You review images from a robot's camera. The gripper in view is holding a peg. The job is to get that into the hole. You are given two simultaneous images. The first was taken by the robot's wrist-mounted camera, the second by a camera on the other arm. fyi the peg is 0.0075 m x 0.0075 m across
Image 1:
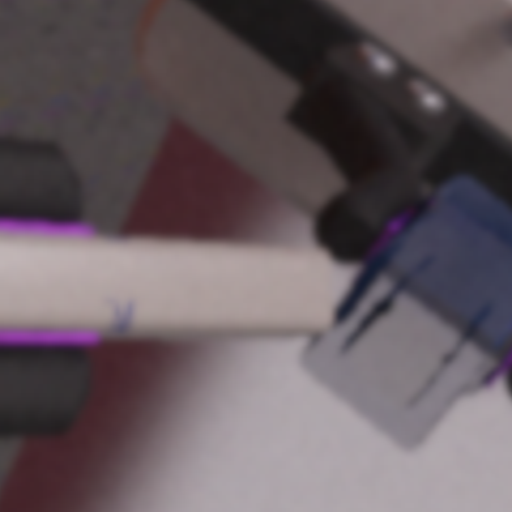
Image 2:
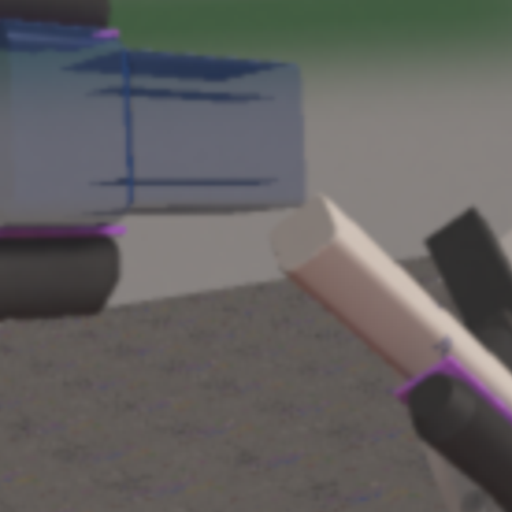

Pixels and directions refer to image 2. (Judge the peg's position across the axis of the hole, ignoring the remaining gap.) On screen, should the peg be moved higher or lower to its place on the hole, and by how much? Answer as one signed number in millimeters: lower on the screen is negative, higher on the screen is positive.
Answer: +9.2 mm
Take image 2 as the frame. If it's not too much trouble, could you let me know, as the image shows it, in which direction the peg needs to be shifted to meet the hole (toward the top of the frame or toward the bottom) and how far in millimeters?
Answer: Toward the top of the frame, 9.2 mm
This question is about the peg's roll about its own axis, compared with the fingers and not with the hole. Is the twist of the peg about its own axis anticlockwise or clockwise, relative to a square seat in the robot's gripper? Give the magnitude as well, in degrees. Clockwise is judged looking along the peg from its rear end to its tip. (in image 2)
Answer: 0 degrees
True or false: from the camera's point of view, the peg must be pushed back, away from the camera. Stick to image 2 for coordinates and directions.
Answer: True
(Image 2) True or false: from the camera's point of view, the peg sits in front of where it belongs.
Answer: True
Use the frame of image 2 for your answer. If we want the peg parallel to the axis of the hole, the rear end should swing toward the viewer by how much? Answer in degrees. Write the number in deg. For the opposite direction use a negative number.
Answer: 6
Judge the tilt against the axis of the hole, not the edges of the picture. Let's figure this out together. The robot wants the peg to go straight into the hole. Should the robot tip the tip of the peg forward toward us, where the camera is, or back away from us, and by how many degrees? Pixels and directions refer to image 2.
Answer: Back away from us, 6 degrees.
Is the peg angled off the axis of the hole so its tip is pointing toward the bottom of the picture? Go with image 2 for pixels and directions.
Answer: no
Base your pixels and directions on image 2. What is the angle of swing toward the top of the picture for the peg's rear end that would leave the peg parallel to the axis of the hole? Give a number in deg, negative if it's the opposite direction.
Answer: 33
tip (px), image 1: [305, 294]
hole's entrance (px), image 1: [394, 354]
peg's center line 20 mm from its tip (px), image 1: [119, 288]
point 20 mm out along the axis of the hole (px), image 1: [326, 423]
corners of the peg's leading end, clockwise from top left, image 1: [276, 258], [331, 247], [335, 332], [280, 340]
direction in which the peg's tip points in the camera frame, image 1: [0.80, -0.01, 0.61]
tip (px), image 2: [302, 232]
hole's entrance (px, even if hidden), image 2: [258, 141]
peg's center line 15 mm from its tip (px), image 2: [380, 304]
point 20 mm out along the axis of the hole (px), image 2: [398, 147]
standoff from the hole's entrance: 4.4 mm
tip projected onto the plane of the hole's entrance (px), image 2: [269, 233]
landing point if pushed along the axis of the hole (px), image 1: [320, 283]
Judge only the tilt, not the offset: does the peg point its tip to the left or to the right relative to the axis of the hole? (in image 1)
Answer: right
